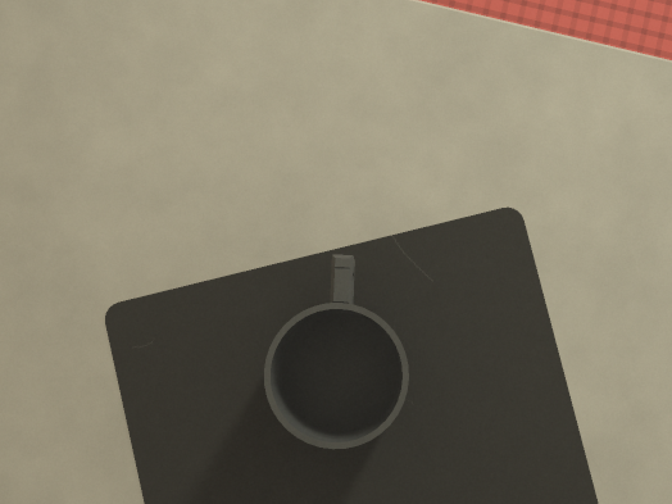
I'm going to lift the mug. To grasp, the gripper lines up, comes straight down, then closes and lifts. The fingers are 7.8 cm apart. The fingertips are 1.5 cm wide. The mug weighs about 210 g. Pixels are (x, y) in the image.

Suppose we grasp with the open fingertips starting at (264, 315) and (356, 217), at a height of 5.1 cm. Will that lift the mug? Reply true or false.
false
